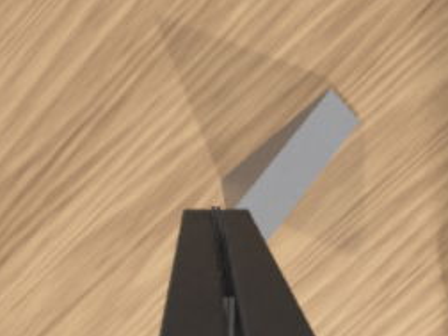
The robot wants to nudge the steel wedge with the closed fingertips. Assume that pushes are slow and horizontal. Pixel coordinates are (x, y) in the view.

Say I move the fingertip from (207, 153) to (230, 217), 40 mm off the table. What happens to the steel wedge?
It slides, and turns counterclockwise by about 20° (seen from above).

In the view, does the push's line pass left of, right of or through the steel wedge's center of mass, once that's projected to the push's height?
Left of it

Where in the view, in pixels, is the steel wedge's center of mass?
(277, 174)

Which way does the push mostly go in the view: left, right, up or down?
down
